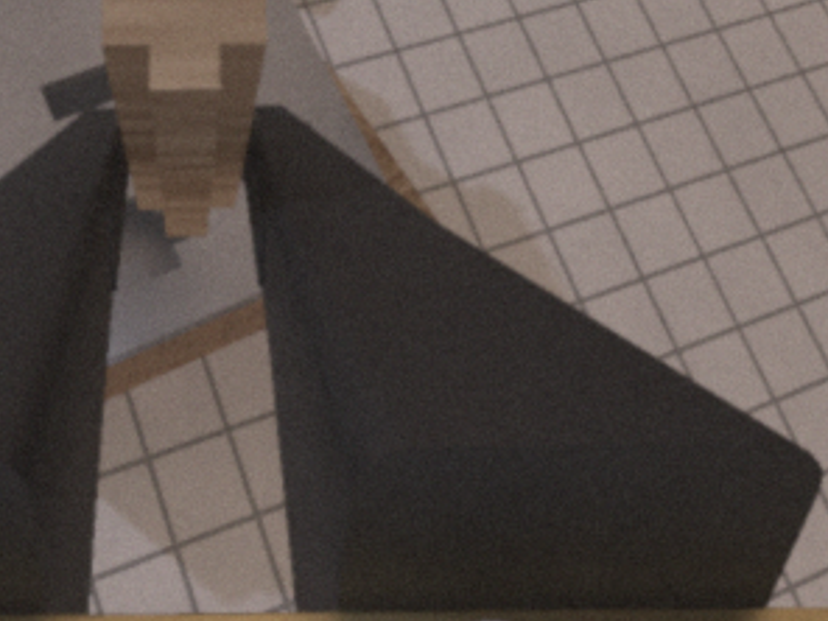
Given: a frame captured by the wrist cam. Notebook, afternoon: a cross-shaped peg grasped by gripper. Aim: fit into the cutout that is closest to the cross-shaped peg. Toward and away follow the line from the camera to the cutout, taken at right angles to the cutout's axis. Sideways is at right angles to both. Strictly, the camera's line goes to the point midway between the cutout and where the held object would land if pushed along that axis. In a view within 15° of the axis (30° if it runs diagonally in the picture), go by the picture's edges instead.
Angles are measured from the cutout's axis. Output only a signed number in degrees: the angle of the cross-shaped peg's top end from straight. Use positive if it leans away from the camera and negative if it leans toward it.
-4
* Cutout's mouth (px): (148, 234)

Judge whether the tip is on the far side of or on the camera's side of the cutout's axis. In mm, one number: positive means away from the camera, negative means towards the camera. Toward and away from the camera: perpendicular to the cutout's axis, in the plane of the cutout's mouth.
2.7

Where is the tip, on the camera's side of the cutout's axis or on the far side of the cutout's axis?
Far side
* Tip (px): (186, 189)
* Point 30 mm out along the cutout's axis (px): (166, 196)

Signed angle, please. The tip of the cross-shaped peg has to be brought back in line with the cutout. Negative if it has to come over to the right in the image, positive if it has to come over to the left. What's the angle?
7°

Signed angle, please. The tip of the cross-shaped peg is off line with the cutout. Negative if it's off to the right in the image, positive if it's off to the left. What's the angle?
-7°
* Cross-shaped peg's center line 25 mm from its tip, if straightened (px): (209, 144)

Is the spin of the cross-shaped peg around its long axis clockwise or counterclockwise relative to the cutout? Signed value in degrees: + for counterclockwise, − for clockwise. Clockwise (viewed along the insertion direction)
-24

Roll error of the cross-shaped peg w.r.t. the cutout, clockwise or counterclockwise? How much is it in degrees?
24° clockwise

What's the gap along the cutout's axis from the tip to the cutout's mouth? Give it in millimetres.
Unclear from nearly end-on: about 20 to 40 mm. A side view would settle it.
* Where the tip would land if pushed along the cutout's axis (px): (165, 229)
